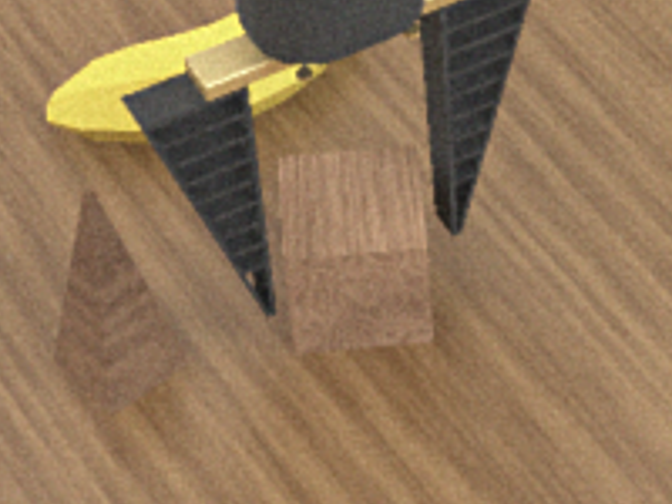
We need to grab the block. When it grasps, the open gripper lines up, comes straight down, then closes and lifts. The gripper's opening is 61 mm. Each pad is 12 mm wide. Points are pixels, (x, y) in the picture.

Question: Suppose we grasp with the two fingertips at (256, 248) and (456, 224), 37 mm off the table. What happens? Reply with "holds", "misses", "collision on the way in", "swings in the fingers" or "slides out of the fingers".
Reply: holds
